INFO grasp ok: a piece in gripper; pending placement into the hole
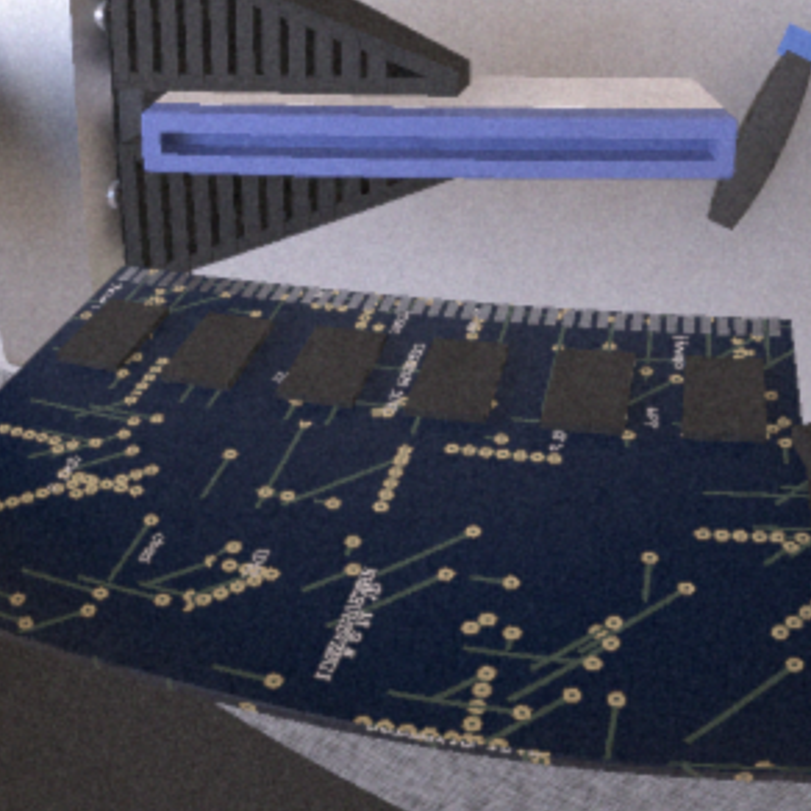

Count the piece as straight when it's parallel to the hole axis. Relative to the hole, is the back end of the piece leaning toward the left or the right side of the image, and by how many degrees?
Toward the left side, 12 degrees
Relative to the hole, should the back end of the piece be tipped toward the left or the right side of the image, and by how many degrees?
Toward the right side, 12 degrees
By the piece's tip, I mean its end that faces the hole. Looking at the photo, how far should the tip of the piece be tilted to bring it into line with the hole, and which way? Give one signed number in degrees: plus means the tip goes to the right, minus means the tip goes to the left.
-12°
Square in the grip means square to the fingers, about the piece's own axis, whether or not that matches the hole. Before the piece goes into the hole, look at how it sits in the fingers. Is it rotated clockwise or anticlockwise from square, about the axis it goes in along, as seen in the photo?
It's rotated anticlockwise from square.
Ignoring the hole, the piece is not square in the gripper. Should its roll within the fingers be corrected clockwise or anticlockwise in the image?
Clockwise
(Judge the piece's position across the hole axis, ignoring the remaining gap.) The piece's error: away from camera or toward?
Away from the camera.
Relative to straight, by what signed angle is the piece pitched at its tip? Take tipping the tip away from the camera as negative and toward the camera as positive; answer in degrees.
+8°
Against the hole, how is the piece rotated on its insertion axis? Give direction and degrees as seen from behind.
Anticlockwise 2°
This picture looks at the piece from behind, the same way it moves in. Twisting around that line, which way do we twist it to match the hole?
Clockwise.
